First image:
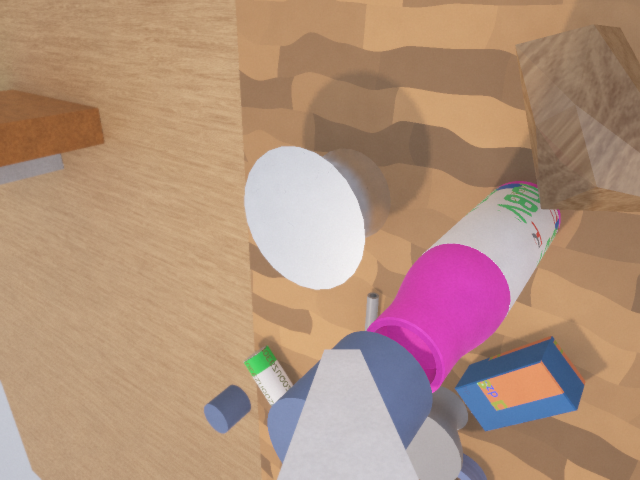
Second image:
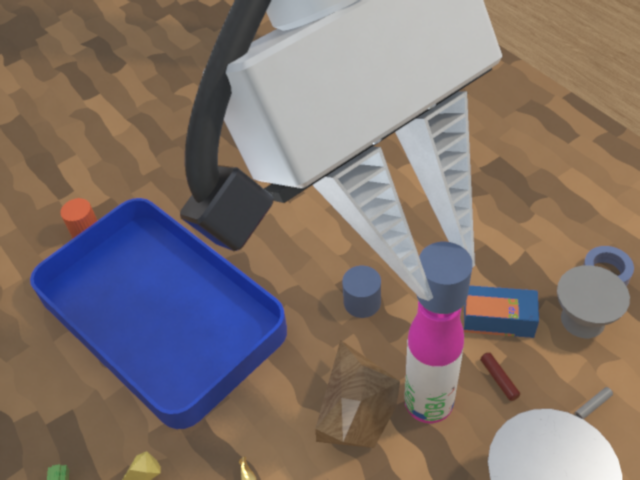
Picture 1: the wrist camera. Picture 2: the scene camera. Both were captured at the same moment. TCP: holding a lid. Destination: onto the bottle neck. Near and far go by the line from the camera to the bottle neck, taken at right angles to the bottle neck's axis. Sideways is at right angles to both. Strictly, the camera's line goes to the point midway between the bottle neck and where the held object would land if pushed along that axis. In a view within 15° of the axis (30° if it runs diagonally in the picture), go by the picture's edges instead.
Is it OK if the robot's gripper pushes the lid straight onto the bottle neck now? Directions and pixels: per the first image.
Yes. It's lined up and straight, so guide it straight on.
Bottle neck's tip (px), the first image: [401, 358]
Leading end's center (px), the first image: [381, 379]
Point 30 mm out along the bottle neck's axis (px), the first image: [338, 432]
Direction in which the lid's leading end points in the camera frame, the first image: [0.58, -0.35, 0.74]
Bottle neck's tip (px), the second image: [439, 302]
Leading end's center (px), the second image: [441, 293]
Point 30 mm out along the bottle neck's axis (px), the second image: [443, 270]
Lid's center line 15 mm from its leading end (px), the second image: [443, 276]
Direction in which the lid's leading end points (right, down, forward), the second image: [0.06, 0.63, 0.77]
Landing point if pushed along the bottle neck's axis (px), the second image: [440, 303]
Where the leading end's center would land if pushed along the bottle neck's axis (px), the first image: [399, 357]

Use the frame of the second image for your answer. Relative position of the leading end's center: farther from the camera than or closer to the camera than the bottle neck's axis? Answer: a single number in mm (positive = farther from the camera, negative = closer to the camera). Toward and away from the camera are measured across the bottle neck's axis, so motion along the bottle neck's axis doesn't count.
0
